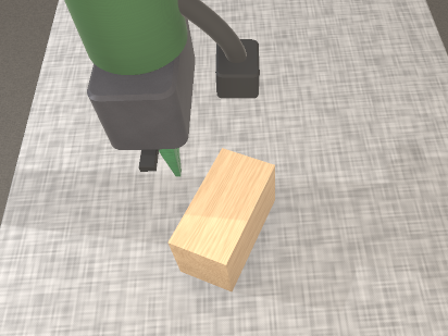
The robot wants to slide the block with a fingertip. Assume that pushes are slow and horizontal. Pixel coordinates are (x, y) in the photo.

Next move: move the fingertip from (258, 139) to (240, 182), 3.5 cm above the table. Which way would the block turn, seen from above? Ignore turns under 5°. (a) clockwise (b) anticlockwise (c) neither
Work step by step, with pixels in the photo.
In the photo, it goes mostly down.
The center of mass is at (227, 219).
The push's line passes through the center of mass.
Pushing down, through the center of mass, slides it with almost no turn.
Answer: c
